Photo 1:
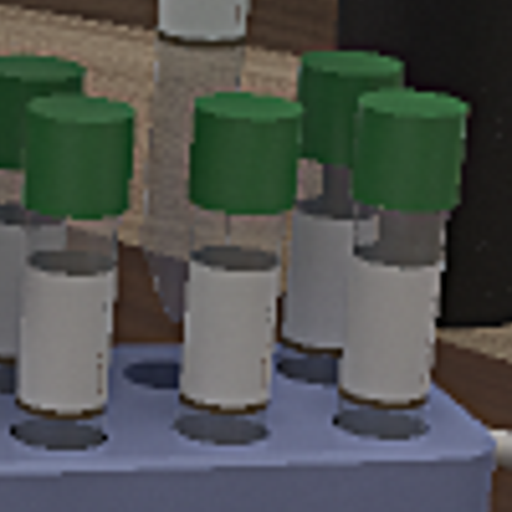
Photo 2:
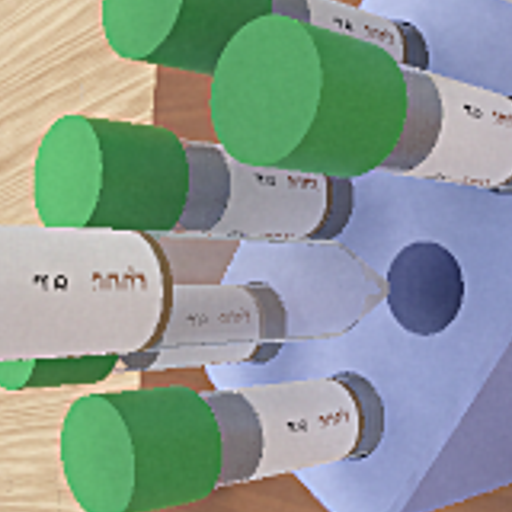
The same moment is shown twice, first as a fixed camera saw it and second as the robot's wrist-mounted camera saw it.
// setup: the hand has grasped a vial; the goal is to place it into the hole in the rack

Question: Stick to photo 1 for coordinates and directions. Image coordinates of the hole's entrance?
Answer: [168, 375]

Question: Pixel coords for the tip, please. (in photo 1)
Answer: [177, 318]

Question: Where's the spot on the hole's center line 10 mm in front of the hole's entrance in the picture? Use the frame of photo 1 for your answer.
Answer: [173, 313]

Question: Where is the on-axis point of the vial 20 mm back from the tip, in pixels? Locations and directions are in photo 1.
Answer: [187, 192]

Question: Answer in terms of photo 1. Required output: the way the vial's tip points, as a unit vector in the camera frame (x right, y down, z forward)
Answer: [-0.03, 0.95, 0.32]

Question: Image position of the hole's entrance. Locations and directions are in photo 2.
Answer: [423, 288]

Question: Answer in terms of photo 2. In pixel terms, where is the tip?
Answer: [380, 288]

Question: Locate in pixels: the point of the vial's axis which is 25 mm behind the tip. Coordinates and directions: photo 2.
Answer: [255, 290]

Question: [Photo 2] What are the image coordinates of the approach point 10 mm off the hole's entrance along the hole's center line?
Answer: [383, 288]

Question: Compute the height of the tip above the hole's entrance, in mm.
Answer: 9.5

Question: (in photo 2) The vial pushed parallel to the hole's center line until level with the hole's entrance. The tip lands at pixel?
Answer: [418, 288]

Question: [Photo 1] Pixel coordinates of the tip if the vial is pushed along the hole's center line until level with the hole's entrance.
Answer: [172, 376]

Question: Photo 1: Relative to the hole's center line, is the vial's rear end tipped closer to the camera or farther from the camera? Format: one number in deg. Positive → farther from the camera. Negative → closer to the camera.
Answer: 0
